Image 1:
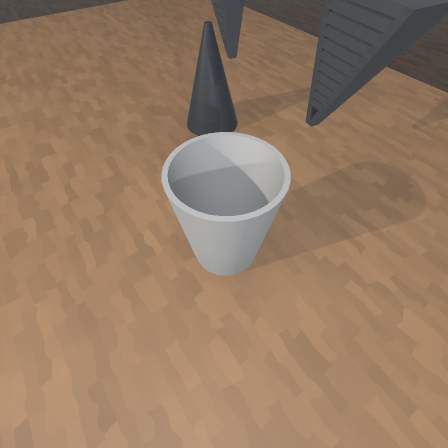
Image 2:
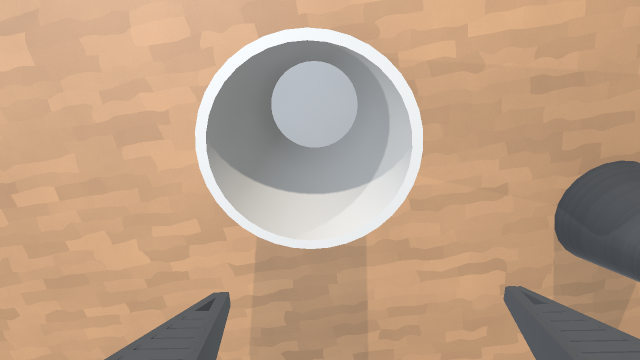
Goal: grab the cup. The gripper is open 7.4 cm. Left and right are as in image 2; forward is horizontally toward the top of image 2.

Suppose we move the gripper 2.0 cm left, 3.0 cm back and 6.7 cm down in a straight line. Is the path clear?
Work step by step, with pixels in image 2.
Path of the gripper's tip: (366, 295) to (304, 258)
Height above the table: 12.0 cm to 5.3 cm
Nothing is in the way.
Answer: Yes
